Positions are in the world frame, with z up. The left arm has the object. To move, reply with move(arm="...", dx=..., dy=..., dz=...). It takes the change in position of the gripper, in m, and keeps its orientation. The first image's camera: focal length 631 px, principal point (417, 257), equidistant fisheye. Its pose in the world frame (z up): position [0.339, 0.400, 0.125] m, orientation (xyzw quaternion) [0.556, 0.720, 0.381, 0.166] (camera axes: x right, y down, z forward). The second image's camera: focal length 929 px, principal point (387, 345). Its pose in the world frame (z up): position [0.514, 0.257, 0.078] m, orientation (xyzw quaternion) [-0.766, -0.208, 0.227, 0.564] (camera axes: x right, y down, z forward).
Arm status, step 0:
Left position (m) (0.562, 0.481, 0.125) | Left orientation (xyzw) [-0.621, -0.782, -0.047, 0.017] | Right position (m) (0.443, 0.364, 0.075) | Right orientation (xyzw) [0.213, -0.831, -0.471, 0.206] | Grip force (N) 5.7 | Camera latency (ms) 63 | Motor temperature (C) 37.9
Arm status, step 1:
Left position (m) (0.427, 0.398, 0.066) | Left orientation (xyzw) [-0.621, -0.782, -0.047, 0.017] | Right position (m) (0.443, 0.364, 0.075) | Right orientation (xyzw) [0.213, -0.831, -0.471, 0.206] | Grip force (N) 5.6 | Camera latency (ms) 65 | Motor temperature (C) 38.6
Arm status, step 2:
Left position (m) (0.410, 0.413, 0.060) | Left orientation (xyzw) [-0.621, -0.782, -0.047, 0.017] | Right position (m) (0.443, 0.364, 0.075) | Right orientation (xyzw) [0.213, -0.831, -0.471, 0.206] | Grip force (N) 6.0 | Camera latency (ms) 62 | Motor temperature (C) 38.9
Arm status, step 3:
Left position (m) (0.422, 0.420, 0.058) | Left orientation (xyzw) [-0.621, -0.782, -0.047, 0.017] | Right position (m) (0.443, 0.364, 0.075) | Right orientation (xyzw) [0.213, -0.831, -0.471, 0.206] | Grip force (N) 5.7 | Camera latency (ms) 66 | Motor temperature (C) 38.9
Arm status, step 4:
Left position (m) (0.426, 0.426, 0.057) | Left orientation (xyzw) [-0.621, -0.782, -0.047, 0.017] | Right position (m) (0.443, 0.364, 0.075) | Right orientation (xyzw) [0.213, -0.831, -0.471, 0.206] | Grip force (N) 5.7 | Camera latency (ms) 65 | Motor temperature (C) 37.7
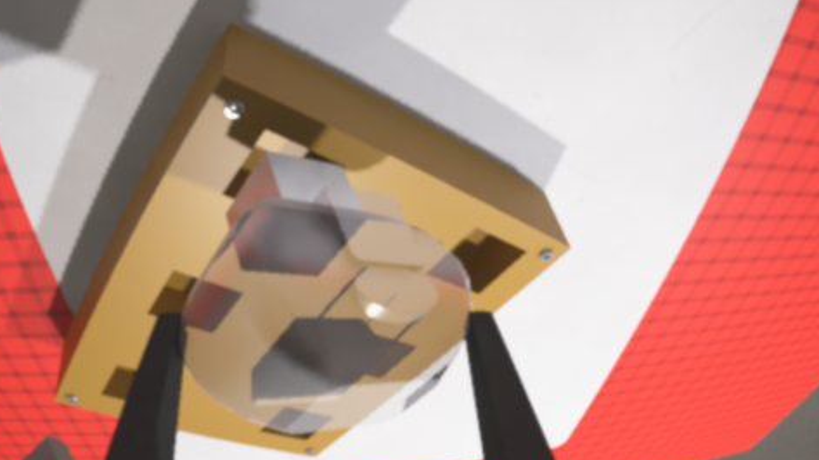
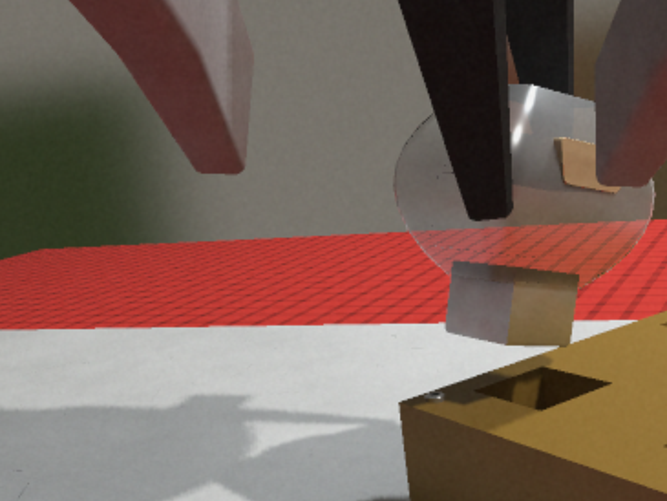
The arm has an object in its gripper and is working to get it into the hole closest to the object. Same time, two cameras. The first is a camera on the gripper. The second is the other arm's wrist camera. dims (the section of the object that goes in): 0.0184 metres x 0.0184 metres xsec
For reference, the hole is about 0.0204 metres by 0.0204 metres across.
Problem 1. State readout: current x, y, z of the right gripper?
(0.443, 0.364, 0.075)

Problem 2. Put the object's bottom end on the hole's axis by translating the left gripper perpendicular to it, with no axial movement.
move(arm="left", dx=0.006, dy=0.002, dz=0.000)

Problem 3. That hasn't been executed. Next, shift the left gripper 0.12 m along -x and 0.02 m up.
move(arm="left", dx=-0.120, dy=0.000, dz=0.020)
